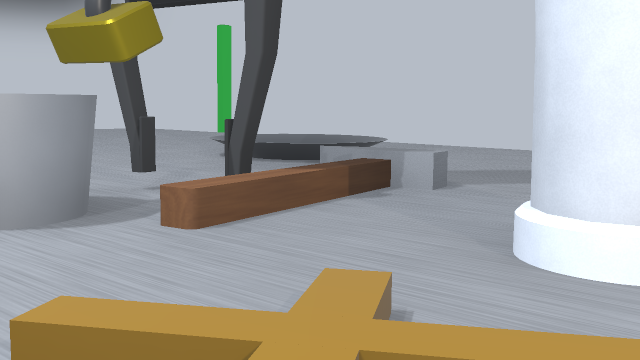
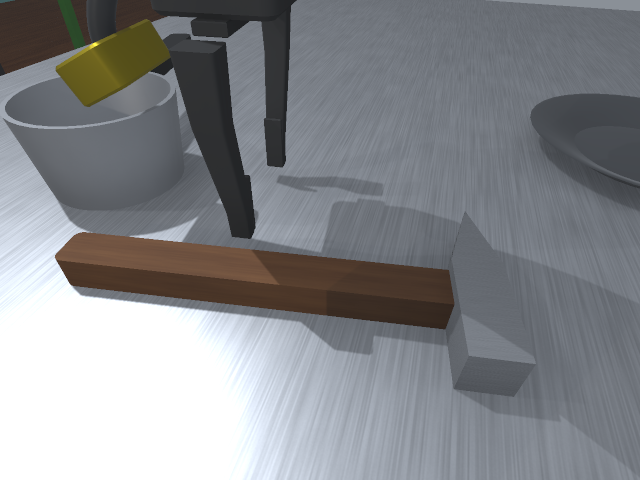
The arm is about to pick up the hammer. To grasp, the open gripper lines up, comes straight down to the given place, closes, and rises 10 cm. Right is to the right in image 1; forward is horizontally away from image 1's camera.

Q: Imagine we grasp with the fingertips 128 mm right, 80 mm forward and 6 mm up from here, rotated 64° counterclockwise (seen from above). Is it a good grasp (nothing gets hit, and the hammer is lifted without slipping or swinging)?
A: Yes
